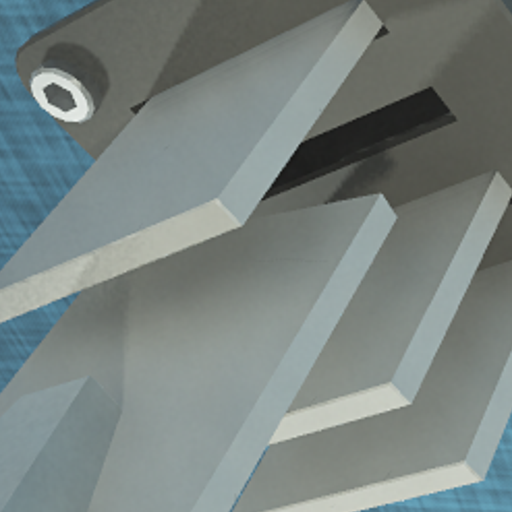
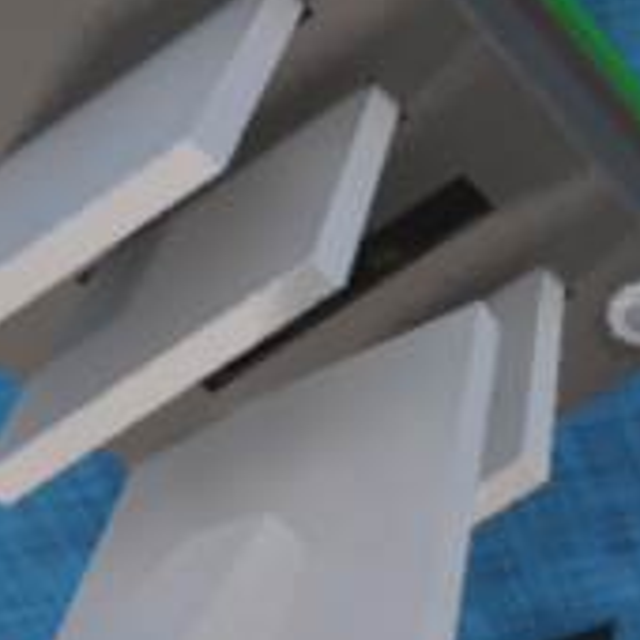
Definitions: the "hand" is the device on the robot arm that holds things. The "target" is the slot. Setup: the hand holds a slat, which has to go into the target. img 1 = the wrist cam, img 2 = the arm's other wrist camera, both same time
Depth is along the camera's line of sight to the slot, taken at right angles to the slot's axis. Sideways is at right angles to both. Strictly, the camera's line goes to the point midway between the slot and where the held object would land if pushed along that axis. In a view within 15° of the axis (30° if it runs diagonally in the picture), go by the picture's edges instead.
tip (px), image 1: x=252, y=230
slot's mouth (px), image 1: x=323, y=154
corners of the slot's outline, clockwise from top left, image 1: x=201, y=185, x=431, y=86, x=458, y=120, x=229, y=214
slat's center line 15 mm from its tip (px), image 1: x=173, y=346
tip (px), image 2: x=320, y=386
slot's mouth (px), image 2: x=333, y=287
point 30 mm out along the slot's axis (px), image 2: x=264, y=500
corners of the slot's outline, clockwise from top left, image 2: x=174, y=362, x=462, y=173, x=496, y=209, x=211, y=394
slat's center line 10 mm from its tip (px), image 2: x=297, y=461
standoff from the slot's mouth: 14 mm
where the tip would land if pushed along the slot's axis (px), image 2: x=347, y=299
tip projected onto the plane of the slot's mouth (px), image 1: x=313, y=142
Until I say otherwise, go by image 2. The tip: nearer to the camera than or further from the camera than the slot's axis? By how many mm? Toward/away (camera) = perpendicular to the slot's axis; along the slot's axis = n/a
1 mm further
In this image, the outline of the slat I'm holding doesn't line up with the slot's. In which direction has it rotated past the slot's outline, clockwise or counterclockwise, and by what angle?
Clockwise, 9°.
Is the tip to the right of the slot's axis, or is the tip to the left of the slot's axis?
right
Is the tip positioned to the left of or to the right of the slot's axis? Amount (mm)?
1 mm right
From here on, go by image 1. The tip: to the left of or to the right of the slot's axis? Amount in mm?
1 mm left
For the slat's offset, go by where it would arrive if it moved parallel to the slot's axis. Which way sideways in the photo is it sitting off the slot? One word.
left
